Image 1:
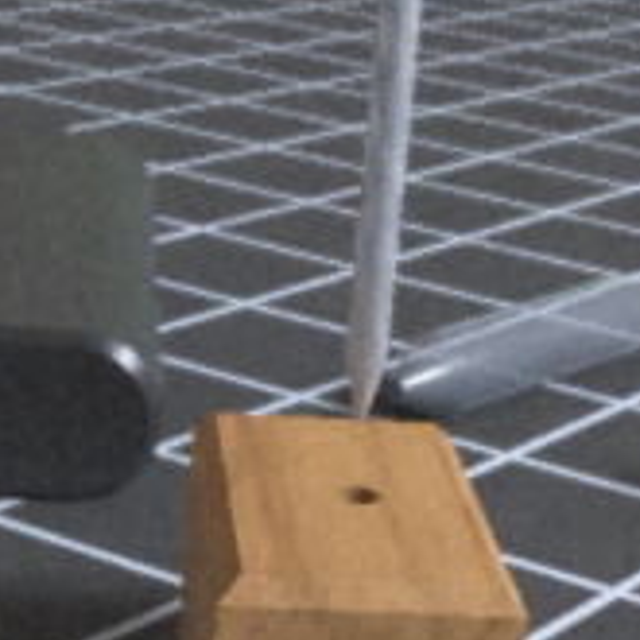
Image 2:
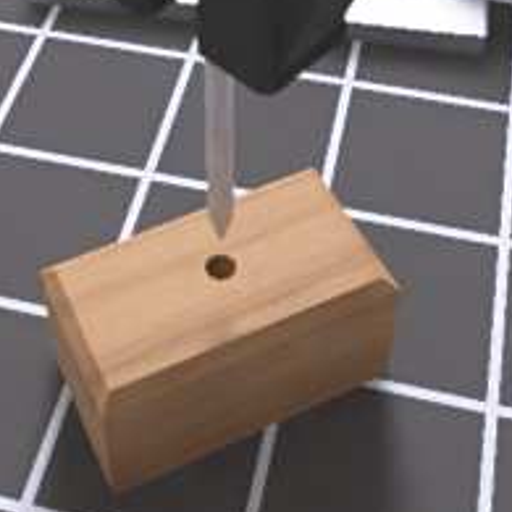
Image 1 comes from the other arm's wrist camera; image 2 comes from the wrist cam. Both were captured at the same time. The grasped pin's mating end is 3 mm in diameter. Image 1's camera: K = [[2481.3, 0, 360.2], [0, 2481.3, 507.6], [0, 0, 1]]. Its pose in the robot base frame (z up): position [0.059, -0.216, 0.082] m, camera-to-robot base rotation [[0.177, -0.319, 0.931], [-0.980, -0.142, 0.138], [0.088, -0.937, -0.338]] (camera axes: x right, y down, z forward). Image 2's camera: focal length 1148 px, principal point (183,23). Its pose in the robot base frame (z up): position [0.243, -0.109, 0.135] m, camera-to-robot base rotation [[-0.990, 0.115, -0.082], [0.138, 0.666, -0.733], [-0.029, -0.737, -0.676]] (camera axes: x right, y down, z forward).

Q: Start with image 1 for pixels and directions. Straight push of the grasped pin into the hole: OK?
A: Yes. It's lined up and straight, so push it straight in.
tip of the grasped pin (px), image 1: (359,421)
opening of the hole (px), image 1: (356,495)
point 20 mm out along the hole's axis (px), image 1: (380,232)
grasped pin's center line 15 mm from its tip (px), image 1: (378,222)
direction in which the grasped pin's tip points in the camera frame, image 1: [-0.09, 0.94, 0.34]
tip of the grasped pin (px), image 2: (221,239)
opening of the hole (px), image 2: (220,267)
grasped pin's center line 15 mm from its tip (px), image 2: (220,154)
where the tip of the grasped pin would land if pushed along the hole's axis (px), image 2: (221,268)
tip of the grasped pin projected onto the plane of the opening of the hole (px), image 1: (353,494)
